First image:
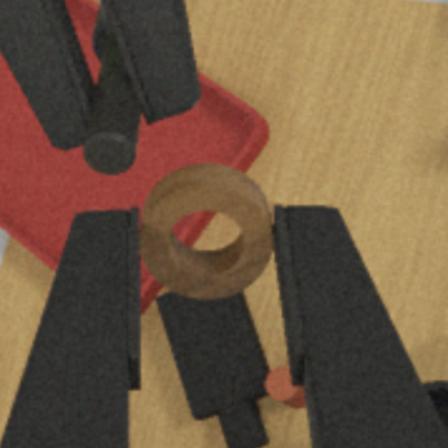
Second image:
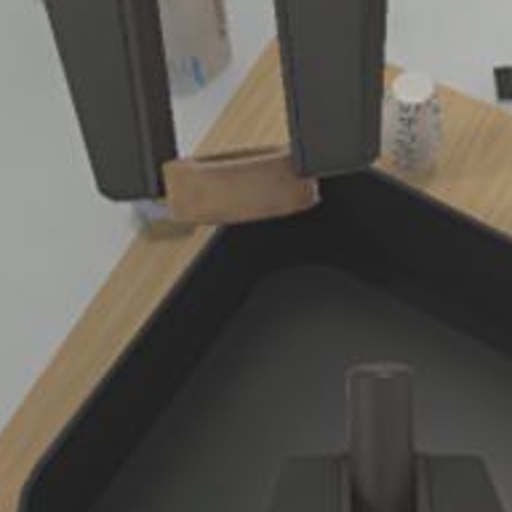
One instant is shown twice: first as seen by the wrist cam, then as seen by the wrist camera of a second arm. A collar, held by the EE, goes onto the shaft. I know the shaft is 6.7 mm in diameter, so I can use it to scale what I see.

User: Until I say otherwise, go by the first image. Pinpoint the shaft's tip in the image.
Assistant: (108, 156)
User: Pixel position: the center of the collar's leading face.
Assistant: (206, 219)
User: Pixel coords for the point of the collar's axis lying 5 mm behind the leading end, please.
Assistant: (206, 242)
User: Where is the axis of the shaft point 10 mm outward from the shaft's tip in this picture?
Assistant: (100, 205)
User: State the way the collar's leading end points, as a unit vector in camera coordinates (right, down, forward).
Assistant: [0.04, -0.54, 0.84]
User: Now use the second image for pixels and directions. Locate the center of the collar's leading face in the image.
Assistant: (245, 211)
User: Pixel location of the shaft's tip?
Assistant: (380, 367)
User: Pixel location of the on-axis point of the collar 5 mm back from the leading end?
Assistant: (237, 159)
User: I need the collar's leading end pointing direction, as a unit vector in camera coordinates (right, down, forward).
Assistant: [0.12, 0.93, 0.36]
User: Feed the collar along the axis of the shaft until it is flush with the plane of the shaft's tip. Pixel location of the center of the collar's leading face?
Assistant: (252, 367)
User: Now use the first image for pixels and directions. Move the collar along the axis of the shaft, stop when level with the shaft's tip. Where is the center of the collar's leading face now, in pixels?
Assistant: (211, 141)
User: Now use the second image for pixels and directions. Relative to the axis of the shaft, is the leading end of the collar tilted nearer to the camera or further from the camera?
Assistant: Further
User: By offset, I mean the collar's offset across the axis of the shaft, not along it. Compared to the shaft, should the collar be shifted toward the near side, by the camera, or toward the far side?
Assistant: Toward the near side, 3 mm.
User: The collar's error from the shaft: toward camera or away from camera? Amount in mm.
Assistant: Away from camera, 3 mm.
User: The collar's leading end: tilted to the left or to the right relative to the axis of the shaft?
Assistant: Right
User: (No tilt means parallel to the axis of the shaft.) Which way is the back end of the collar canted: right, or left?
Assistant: It's canted left.
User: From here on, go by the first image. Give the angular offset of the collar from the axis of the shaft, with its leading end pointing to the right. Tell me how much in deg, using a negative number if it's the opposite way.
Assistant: -1
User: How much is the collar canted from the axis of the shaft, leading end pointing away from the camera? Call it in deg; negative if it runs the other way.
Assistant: 9
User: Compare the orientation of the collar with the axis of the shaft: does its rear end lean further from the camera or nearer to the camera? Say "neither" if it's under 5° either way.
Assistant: Nearer
